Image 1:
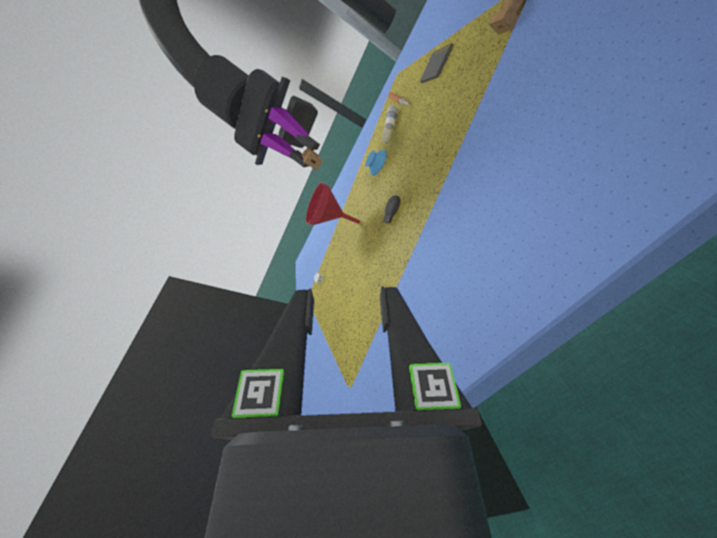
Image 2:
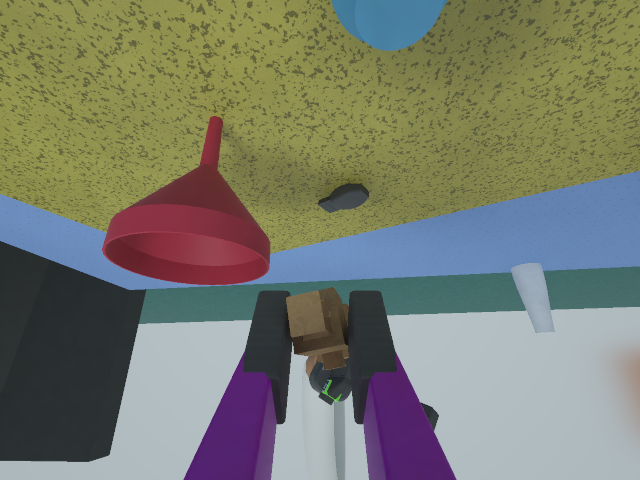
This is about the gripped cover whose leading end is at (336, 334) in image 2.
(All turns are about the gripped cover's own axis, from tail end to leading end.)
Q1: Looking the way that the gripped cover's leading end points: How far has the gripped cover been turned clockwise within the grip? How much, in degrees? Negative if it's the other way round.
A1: -10
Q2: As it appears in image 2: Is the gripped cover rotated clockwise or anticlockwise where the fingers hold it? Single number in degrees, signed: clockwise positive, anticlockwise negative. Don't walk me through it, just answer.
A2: -10
